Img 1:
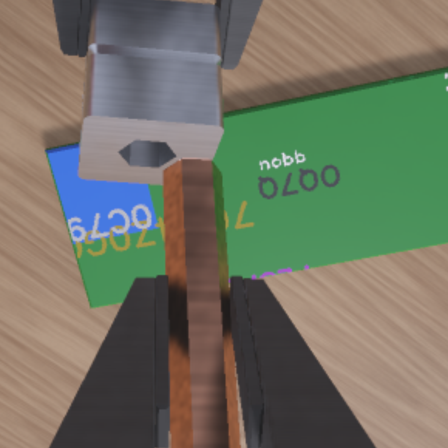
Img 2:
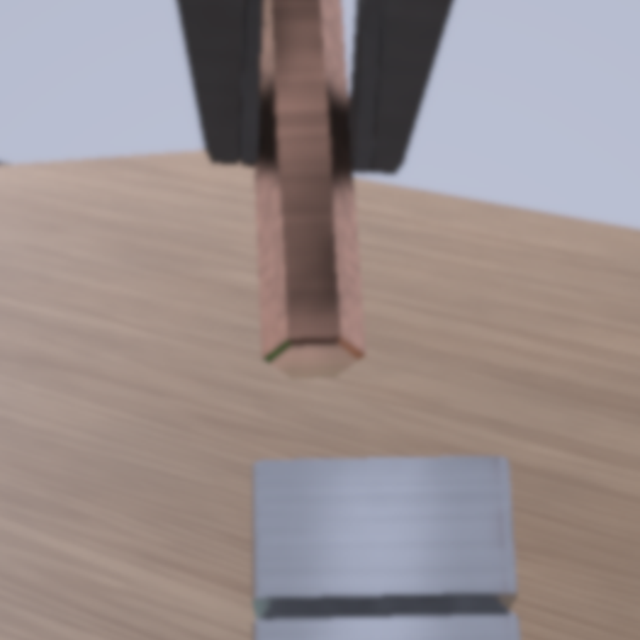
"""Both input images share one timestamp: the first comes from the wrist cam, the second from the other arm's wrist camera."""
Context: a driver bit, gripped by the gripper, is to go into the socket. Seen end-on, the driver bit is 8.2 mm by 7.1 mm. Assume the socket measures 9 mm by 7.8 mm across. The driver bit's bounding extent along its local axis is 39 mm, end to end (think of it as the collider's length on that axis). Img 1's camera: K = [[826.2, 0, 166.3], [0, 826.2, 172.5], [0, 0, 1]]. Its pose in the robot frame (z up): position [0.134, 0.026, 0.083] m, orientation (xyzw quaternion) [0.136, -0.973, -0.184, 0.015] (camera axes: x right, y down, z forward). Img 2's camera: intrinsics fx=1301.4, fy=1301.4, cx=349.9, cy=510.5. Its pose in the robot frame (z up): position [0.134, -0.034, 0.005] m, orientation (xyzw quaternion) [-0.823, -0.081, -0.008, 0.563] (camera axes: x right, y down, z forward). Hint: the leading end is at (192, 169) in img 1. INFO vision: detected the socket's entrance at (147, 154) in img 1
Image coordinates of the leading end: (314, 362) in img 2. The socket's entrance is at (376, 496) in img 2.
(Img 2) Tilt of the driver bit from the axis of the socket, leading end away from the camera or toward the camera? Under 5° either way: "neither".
neither

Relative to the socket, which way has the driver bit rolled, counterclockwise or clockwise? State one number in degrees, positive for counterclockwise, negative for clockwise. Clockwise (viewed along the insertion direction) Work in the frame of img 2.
0.8

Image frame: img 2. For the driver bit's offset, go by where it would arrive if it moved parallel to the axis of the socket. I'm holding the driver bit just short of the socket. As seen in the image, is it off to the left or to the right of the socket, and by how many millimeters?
To the left, 4.7 mm

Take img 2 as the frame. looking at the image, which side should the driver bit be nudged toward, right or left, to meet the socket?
right

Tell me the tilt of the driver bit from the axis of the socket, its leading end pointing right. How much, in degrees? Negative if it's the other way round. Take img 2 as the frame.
1.9

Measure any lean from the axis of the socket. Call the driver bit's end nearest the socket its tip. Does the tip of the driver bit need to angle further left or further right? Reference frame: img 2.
Further left

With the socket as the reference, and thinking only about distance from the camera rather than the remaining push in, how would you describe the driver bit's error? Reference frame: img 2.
Closer to the camera than the target

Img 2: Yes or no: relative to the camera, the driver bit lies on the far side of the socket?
No
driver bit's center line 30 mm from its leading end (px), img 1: (203, 389)
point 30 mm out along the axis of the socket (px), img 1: (144, 348)
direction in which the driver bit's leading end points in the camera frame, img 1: [-0.03, -0.88, 0.48]
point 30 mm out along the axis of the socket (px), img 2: (365, 183)
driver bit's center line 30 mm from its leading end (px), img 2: (296, 39)
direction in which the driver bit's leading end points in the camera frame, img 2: [0.06, 0.95, -0.30]
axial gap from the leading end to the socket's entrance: 7.8 mm
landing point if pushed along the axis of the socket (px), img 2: (316, 455)
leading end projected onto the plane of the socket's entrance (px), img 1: (191, 120)

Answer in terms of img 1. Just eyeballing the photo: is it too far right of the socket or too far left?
It's too far right.
